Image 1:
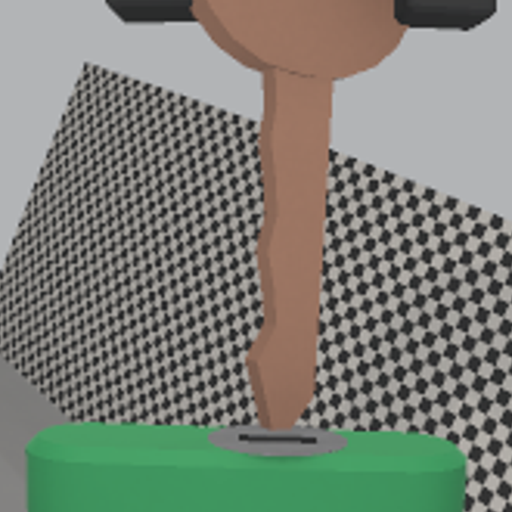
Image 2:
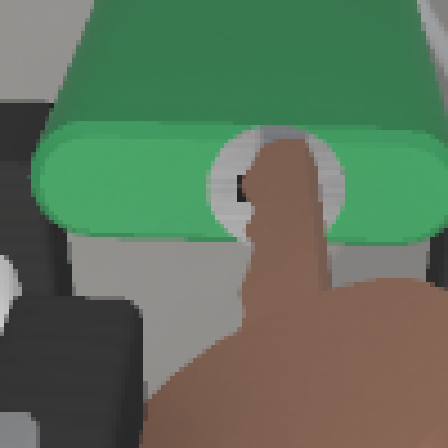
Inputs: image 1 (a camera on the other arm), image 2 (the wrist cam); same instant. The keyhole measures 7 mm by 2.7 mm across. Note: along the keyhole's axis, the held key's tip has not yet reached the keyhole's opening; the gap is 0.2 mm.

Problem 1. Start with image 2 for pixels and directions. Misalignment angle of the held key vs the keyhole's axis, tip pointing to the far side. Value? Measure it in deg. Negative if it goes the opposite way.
3
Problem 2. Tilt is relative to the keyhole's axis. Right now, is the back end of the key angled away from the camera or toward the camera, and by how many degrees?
Toward the camera, 3 degrees
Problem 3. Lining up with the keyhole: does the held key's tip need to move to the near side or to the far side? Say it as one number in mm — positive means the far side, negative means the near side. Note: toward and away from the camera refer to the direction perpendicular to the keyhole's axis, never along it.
4
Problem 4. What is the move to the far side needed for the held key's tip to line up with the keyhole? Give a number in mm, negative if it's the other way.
4
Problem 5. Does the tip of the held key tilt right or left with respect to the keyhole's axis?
Left
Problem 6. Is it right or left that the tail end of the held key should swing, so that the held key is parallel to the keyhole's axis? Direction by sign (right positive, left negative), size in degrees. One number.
-2
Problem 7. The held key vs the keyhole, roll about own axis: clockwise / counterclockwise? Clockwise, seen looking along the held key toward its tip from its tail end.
Counterclockwise
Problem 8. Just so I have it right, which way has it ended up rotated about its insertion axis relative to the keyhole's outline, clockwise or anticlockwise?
Anticlockwise
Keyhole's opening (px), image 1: [277, 439]
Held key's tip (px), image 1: [274, 428]
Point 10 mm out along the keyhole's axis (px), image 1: [281, 328]
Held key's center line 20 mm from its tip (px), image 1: [288, 213]
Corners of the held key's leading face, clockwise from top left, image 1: [259, 426], [277, 425], [290, 429], [272, 430]
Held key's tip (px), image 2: [275, 153]
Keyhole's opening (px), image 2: [276, 188]
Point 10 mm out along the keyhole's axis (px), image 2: [275, 241]
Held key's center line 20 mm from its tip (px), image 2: [281, 250]
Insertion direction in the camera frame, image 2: [-0.06, -0.40, 0.91]
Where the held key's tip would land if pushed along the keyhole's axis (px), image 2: [275, 152]
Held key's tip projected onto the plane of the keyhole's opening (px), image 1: [274, 430]
